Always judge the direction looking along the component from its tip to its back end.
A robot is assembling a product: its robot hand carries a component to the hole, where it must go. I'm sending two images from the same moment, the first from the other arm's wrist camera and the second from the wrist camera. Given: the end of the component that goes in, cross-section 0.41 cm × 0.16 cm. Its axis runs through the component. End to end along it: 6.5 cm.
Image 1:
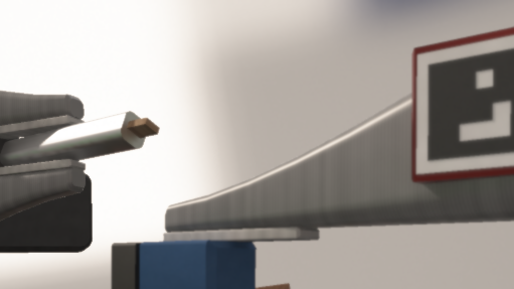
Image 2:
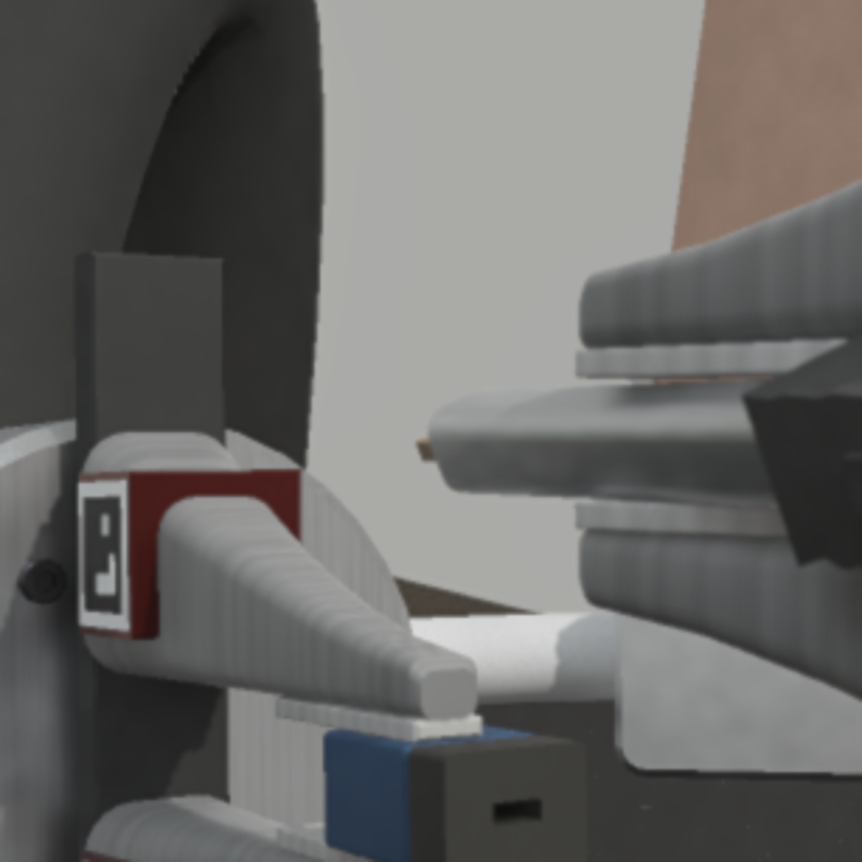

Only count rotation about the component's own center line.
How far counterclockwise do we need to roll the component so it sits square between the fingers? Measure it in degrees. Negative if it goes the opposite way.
23
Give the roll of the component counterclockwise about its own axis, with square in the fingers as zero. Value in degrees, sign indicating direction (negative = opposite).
-23
